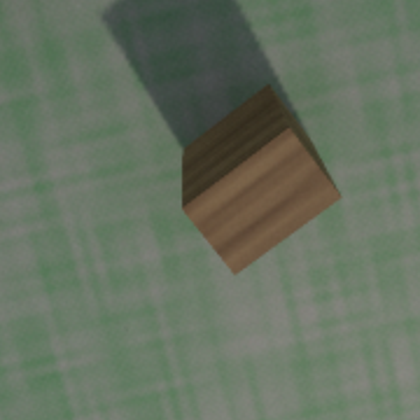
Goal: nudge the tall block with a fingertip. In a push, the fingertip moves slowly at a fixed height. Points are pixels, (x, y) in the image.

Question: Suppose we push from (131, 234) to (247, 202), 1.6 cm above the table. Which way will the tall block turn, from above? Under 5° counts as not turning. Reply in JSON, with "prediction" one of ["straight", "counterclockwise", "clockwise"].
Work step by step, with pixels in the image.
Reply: In the image, it goes mostly right.
The center of mass is at (253, 170). Projected to the push's height, it's at (249, 155).
The push's line passes below the center of mass.
Pushing right, below the center of mass, turns it counterclockwise.
Answer: {"prediction": "counterclockwise"}
